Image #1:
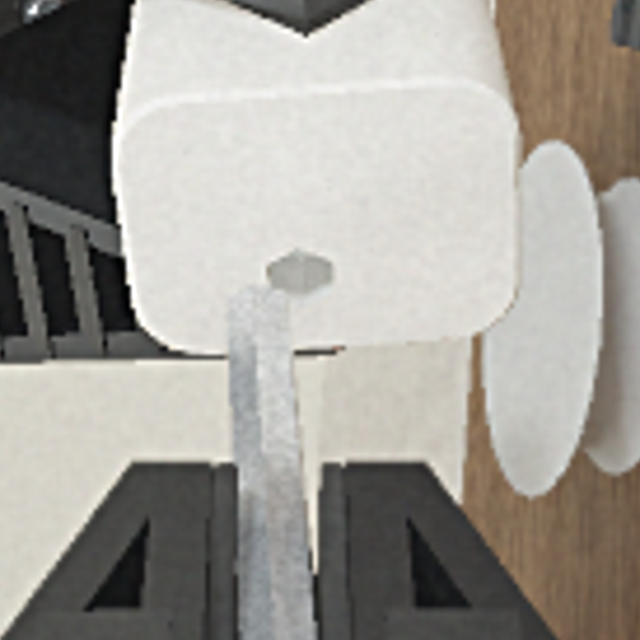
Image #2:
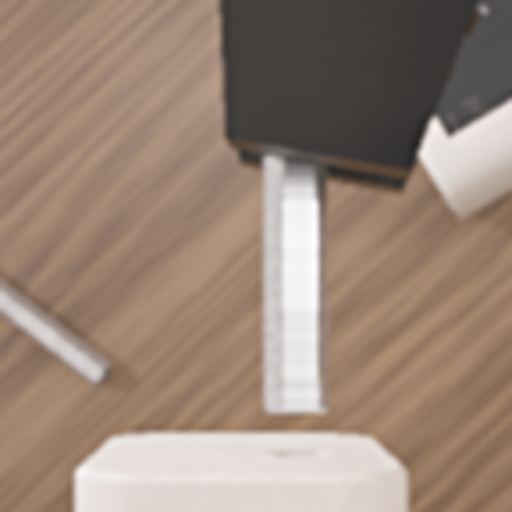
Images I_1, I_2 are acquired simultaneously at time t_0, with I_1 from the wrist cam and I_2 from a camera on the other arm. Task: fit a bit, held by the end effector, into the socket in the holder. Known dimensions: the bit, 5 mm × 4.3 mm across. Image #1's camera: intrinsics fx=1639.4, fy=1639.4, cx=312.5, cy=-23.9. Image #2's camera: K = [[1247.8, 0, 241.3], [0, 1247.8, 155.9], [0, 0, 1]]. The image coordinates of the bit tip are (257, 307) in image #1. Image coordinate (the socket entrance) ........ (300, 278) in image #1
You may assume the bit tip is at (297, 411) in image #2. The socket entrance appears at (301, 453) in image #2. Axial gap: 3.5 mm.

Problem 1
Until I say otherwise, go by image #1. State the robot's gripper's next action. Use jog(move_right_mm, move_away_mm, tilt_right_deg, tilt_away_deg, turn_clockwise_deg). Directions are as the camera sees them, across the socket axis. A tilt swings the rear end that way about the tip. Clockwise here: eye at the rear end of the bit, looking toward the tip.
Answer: jog(3.2, 0.2, -3, 0, 5)
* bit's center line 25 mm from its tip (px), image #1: (276, 580)
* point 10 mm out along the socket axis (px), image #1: (302, 370)
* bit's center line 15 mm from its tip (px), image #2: (295, 217)
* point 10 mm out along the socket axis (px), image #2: (300, 325)
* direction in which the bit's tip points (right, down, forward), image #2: [0.00, 0.98, -0.18]
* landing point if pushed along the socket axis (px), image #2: (297, 458)
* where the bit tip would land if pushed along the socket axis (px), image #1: (258, 276)
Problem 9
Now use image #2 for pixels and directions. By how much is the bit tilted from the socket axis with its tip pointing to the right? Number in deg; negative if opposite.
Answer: 0
